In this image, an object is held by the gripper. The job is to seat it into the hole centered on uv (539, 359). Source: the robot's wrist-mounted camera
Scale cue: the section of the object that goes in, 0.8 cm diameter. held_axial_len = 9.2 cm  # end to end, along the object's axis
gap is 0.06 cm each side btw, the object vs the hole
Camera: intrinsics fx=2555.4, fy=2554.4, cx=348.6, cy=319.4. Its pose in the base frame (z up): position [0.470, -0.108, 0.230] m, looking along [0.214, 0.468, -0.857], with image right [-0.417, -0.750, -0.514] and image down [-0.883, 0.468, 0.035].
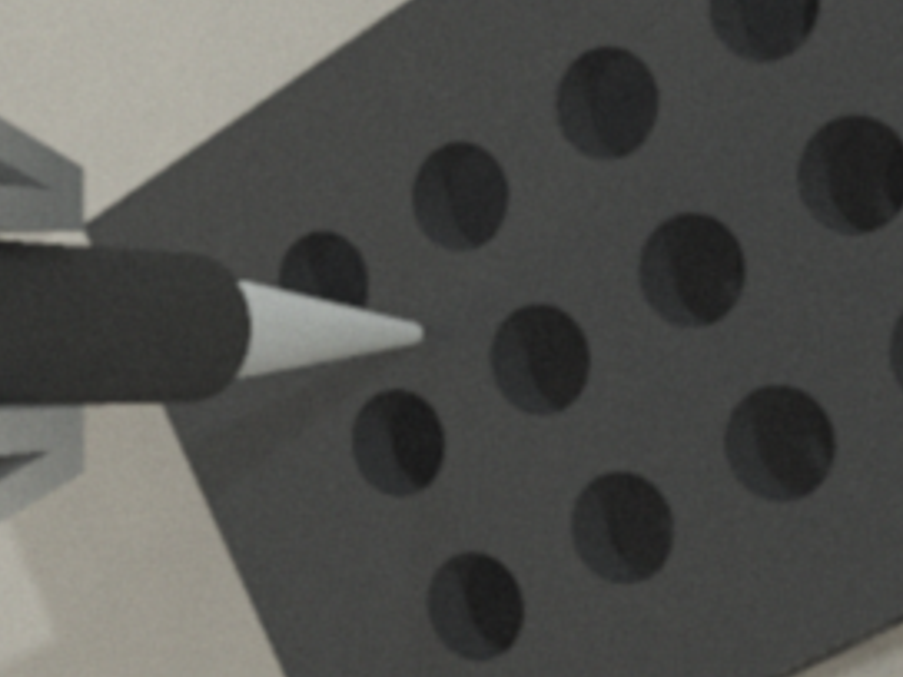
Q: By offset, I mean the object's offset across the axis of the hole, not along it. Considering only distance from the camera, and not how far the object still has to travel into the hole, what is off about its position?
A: It is too far from the camera

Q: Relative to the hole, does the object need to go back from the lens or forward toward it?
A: Forward toward the lens, 10.8 mm.

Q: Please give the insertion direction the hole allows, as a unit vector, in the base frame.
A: [0.00, 0.00, -1.00]

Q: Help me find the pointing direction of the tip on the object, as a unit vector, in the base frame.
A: [0.00, 0.10, -1.00]

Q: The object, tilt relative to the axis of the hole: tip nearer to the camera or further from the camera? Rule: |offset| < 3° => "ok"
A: further

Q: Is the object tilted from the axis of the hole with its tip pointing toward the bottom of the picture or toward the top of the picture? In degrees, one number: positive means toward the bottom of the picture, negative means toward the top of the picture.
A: 2

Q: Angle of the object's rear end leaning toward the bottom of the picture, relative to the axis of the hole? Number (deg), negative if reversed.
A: -2

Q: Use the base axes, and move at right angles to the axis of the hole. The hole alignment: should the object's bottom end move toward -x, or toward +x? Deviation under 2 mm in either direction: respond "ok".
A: -x

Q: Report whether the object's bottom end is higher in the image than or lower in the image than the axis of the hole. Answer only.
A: higher

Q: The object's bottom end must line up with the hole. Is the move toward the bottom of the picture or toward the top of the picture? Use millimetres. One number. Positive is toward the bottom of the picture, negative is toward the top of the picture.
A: 3.1
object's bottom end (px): [413, 333]
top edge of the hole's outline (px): [534, 303]
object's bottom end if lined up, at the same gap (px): [531, 360]
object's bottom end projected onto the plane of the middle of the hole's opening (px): [421, 333]
